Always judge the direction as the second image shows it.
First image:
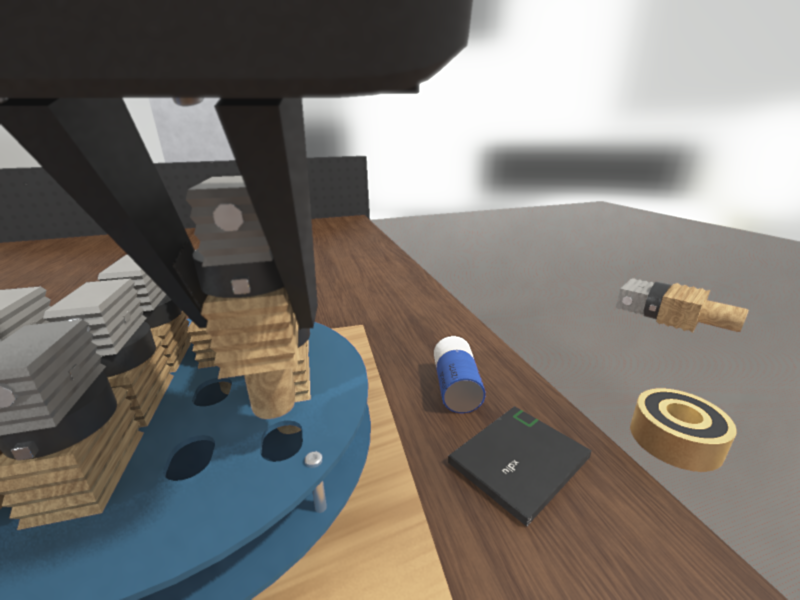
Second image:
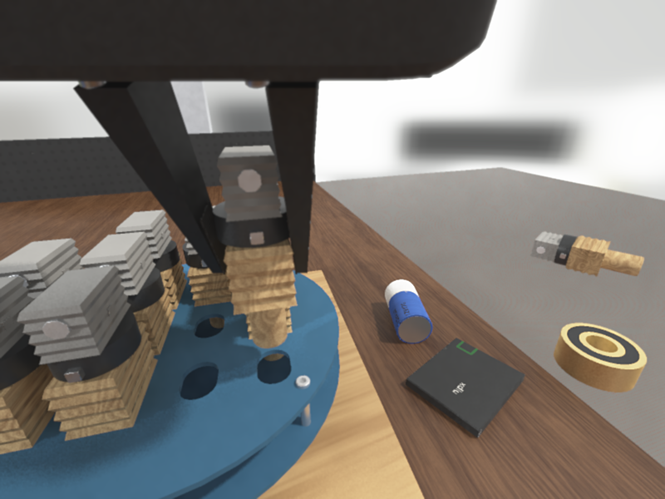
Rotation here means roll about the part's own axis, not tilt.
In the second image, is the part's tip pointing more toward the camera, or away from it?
away
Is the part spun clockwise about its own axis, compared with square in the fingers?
no
